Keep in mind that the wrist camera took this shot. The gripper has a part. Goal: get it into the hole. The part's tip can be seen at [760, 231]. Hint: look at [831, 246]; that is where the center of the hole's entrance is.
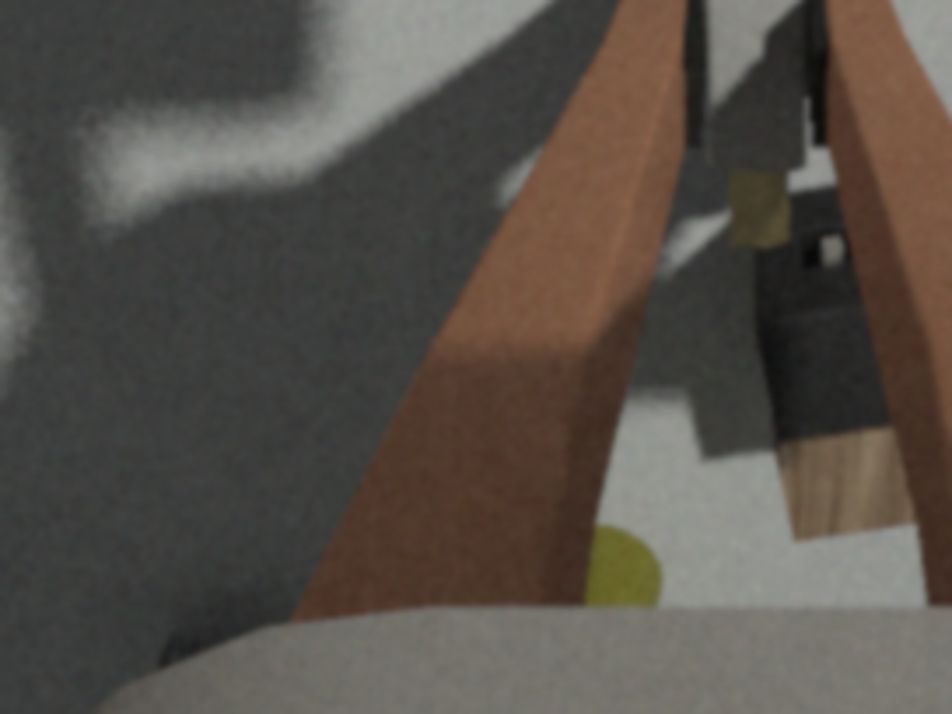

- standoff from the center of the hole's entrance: 4.8 mm
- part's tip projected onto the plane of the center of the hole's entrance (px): [767, 263]
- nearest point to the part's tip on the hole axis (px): [825, 213]
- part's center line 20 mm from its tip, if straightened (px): [729, 88]
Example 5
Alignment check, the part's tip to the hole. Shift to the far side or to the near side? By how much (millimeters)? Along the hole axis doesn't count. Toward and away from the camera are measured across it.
far side, 1.0 mm
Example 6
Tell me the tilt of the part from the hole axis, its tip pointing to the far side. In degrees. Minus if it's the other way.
1
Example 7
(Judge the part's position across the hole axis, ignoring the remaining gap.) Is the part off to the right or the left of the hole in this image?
The left
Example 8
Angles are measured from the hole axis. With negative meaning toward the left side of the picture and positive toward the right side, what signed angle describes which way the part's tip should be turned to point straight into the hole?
+9°
